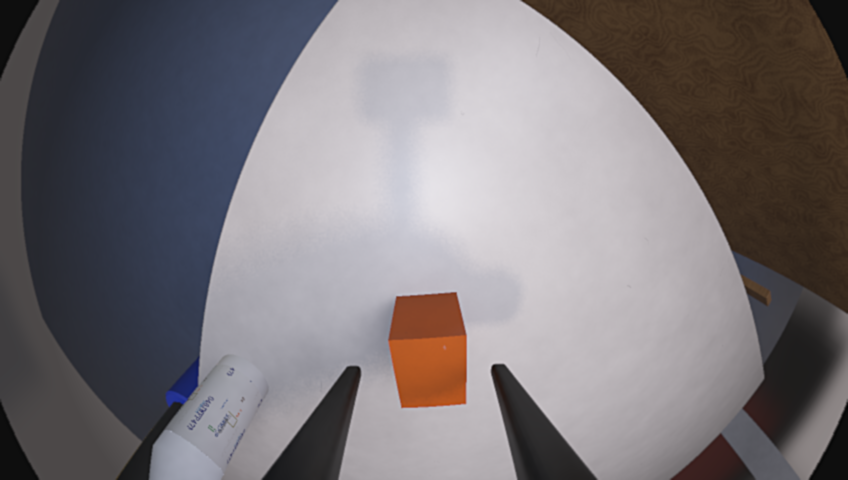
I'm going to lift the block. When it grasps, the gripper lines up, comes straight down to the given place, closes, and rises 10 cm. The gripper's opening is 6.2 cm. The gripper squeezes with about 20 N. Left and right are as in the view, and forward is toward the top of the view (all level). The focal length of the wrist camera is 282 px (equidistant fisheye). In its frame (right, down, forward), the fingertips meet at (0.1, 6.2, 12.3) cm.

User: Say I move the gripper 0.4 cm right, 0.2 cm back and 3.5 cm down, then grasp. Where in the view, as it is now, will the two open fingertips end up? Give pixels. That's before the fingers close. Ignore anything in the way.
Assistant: (379, 333) and (485, 331)

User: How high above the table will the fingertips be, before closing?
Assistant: 2.2 cm

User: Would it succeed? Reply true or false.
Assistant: true
